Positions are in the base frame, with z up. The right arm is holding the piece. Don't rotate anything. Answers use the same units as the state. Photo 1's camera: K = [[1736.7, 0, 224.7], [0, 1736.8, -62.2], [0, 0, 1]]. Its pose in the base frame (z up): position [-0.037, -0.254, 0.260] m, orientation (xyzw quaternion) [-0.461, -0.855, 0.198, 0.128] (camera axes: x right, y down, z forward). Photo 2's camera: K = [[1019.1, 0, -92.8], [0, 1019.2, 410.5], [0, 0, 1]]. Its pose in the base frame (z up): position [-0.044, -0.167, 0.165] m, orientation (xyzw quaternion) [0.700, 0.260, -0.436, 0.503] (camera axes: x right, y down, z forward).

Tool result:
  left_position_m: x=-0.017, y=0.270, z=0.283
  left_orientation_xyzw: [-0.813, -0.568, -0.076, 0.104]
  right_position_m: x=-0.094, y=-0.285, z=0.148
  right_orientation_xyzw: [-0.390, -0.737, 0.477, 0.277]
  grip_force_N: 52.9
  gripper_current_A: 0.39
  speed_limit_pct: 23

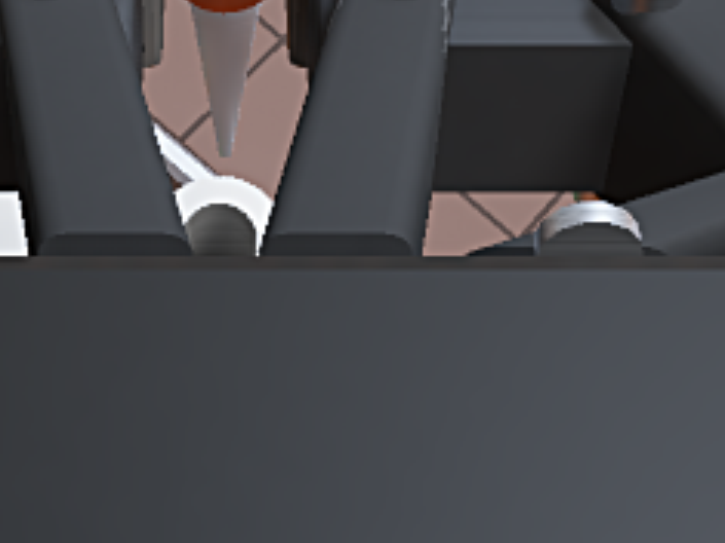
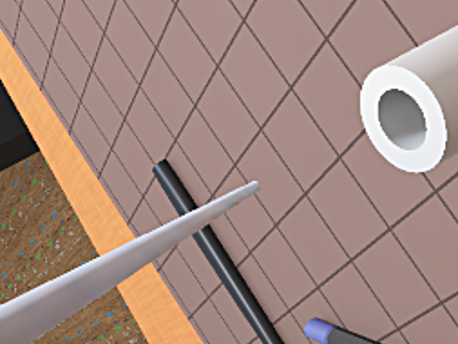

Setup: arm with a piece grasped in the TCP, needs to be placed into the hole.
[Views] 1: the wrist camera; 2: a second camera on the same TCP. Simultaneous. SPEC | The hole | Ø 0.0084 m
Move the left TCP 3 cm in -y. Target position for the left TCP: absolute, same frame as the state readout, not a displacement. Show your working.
Now at x=-0.017, y=0.270, z=0.283
Move by x=0.000, y=-0.030, z=0.000
x: -0.017 + 0.000 = -0.017
y: 0.270 - 0.030 = 0.240
z: 0.283 + 0.000 = 0.283
Final answer: x=-0.017, y=0.240, z=0.283
